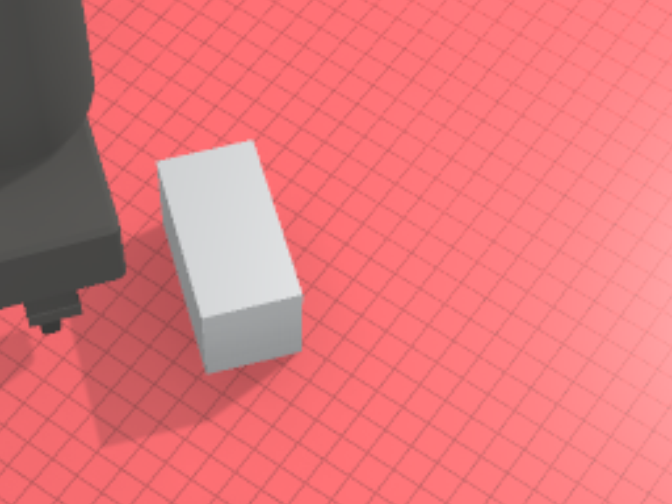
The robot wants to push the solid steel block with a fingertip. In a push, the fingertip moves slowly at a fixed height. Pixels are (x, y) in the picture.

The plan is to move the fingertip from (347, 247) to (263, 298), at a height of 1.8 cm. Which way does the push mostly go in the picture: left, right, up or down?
left

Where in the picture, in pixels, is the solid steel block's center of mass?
(229, 257)

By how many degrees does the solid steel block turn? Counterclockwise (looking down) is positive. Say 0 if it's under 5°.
-22
